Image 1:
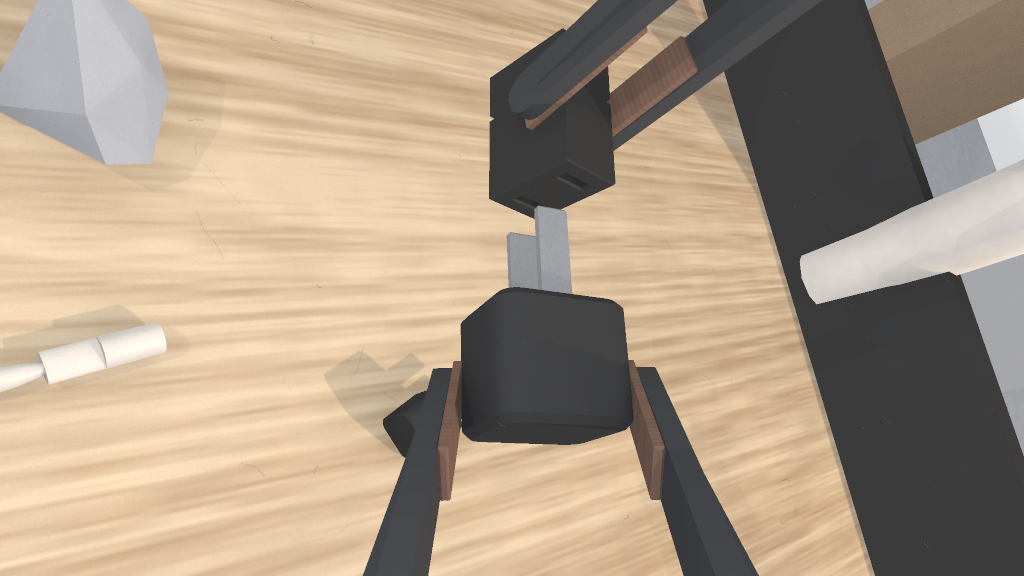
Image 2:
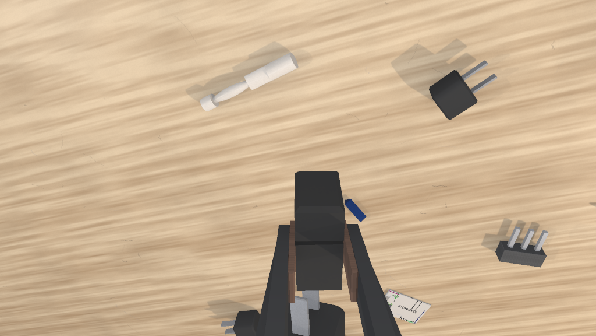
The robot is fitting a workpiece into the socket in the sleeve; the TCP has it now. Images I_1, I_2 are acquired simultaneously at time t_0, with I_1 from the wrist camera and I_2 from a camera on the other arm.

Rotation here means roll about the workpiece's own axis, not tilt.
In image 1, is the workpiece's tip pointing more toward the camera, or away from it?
Away

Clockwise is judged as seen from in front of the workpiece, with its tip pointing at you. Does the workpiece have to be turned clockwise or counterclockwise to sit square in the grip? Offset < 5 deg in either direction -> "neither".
Clockwise

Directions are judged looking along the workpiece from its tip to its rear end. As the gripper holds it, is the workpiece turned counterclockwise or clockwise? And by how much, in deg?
26 deg counterclockwise
